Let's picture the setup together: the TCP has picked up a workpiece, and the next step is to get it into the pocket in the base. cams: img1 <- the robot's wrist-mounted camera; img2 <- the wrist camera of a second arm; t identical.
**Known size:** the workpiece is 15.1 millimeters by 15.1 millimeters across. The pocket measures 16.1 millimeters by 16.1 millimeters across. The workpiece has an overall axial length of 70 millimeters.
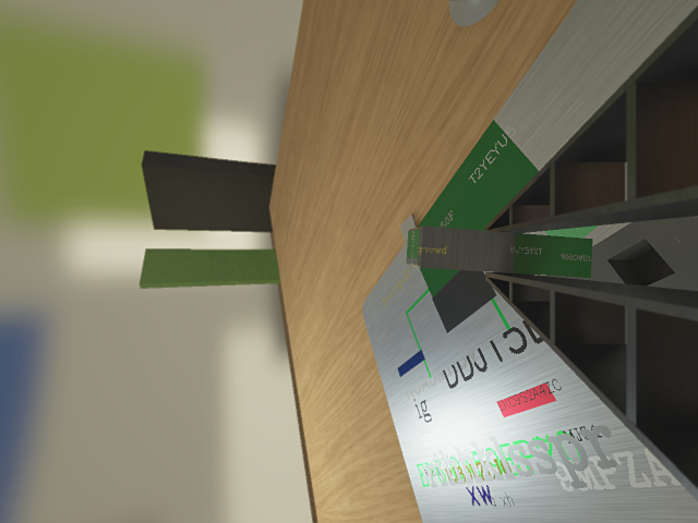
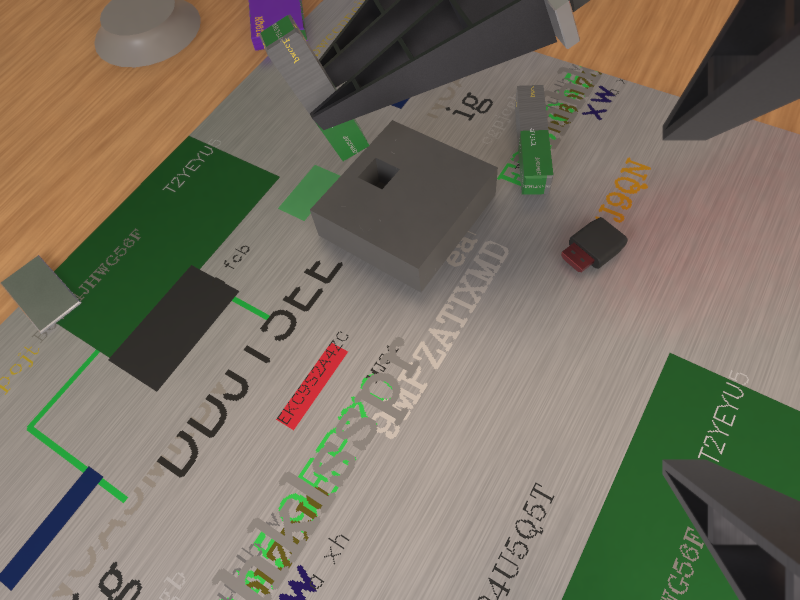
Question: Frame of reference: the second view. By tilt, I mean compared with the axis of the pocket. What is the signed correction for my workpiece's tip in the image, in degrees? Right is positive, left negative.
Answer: -16.2°
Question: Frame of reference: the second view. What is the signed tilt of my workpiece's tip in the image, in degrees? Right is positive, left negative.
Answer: 16.2°
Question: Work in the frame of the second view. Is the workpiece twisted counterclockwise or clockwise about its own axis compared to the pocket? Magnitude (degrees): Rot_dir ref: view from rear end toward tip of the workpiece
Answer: 33.6° clockwise
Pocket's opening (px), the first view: (638, 266)
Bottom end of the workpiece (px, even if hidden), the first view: (577, 258)
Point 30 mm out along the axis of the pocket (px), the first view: (593, 267)
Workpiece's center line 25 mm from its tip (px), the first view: (521, 254)
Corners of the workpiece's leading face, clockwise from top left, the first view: (565, 243), (592, 241), (591, 275), (563, 273)
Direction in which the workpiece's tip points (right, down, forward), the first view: [0.99, 0.06, 0.12]
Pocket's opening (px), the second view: (378, 173)
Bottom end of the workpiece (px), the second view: (352, 145)
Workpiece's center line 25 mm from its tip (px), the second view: (329, 110)
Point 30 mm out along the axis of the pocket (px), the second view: (371, 131)
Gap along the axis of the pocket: 22.3 mm
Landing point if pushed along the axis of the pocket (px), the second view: (358, 175)
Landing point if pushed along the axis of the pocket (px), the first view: (609, 258)
